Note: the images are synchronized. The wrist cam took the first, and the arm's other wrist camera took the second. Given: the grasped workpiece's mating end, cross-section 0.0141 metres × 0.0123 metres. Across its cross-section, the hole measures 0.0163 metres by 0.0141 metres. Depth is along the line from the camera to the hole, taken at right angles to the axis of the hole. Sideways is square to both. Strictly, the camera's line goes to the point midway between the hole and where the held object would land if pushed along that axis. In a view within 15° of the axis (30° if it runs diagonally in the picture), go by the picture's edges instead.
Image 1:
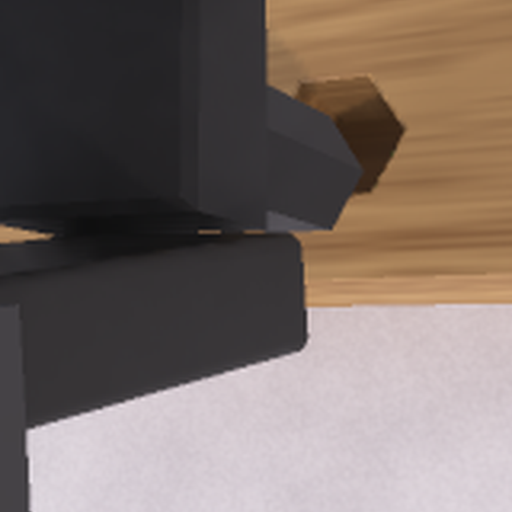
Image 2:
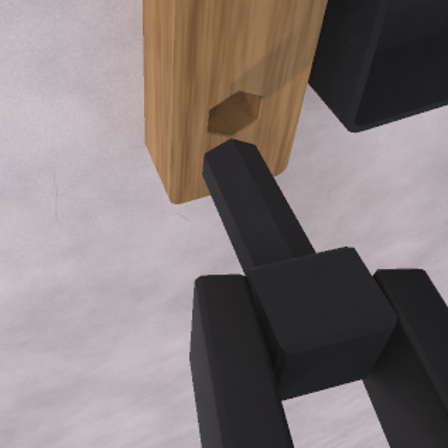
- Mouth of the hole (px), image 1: (334, 135)
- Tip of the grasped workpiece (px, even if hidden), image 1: (301, 175)
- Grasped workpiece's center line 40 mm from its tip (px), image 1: (115, 103)
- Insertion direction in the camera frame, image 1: [0.53, 0.27, 0.81]
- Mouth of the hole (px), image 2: (235, 115)
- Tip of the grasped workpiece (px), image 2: (227, 158)
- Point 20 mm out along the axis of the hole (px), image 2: (275, 177)
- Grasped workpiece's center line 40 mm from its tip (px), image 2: (313, 332)
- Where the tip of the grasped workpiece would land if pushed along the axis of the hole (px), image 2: (207, 122)
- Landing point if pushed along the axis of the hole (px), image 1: (335, 198)
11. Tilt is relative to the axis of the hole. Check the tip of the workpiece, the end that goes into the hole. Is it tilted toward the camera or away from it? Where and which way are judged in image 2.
Away from it
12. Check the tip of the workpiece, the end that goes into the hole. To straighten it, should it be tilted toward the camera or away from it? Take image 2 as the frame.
Toward the camera
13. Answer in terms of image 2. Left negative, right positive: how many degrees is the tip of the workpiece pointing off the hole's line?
3°
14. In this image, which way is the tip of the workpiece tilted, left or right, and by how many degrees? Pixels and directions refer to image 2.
Right, 3 degrees
